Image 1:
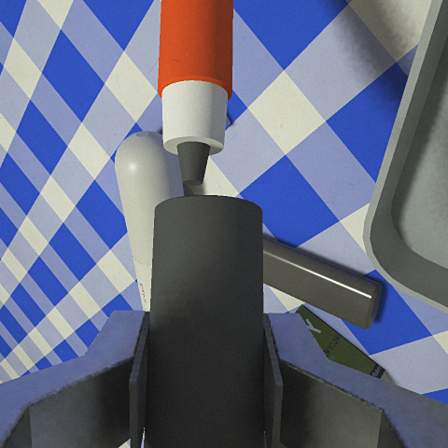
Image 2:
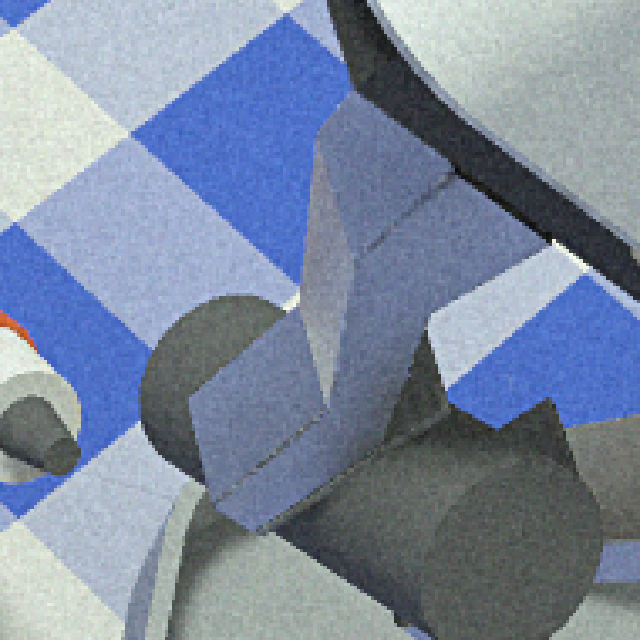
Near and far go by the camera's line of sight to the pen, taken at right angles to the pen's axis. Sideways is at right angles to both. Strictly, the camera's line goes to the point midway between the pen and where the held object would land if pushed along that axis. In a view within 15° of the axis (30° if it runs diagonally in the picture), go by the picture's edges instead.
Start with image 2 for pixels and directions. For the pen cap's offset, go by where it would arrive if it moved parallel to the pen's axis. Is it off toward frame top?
Yes
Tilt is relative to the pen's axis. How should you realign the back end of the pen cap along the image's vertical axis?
Tilt it down
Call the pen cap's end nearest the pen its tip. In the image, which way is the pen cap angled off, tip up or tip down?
Tip down
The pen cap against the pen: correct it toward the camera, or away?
toward the camera
